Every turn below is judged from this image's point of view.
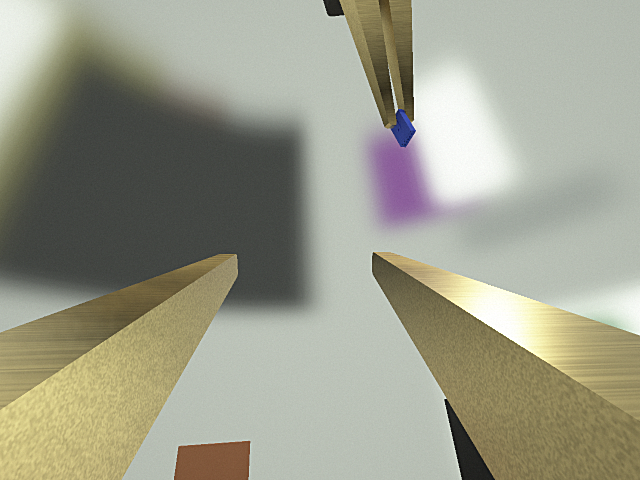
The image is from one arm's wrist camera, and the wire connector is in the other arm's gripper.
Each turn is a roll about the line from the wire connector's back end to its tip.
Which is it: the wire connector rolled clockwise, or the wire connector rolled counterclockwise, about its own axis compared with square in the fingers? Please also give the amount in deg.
clockwise, 15°
